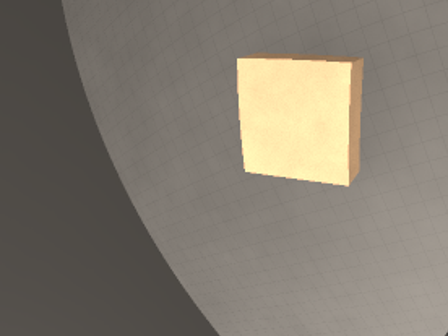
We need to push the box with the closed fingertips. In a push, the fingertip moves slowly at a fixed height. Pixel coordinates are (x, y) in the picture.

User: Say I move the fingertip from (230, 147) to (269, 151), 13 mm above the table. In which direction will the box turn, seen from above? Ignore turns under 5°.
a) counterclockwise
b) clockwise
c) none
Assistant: a
